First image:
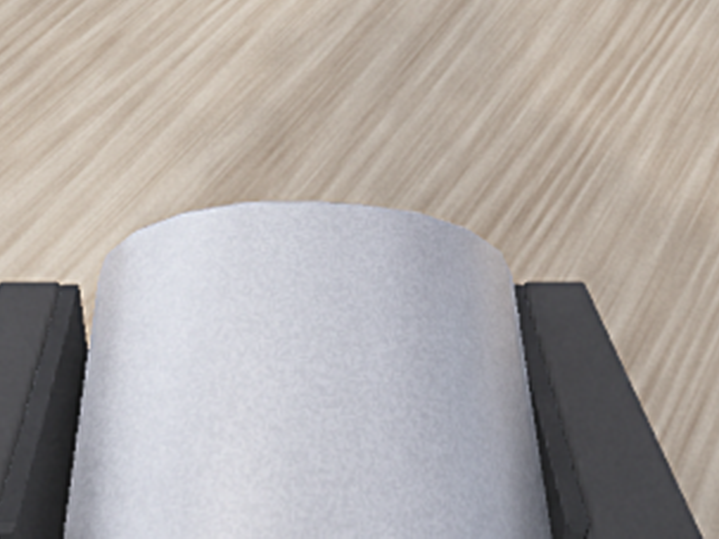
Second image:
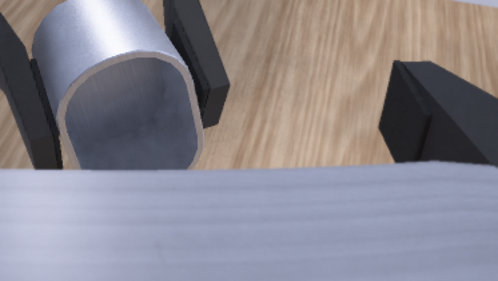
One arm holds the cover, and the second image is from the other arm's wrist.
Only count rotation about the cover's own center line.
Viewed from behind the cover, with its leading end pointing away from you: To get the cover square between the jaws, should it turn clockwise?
no
